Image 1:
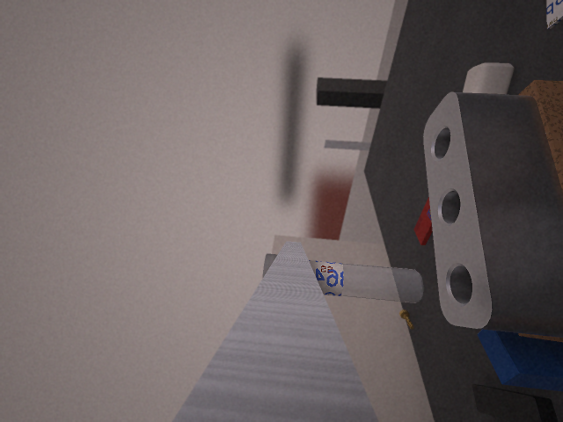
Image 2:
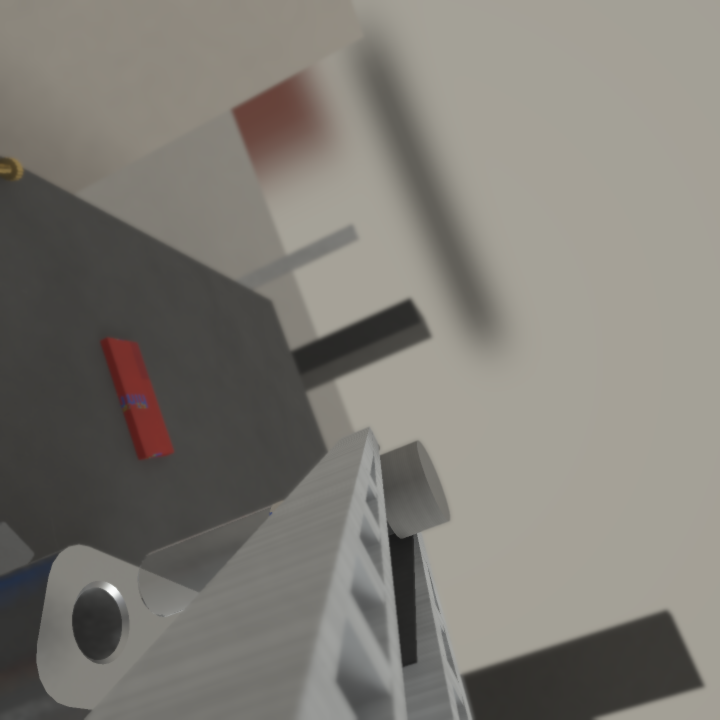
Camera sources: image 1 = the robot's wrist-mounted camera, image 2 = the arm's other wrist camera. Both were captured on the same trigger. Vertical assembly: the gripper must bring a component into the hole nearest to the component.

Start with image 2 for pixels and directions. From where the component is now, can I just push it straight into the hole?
Not yet. Move the component 3 mm down in the image and 1 mm away from the camera. Then slide it straight in.
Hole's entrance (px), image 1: (458, 284)
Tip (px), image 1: (416, 286)
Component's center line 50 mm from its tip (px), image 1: (306, 276)
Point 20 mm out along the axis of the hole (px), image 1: (411, 279)
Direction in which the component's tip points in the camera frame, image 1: [1.00, 0.08, -0.06]
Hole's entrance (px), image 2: (102, 621)
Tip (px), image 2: (157, 584)
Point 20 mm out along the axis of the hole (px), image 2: (173, 594)
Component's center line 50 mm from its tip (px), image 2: (350, 511)
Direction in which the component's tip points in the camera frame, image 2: [-0.90, 0.39, 0.18]
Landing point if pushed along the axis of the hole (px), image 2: (96, 607)
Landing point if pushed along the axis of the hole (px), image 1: (455, 289)
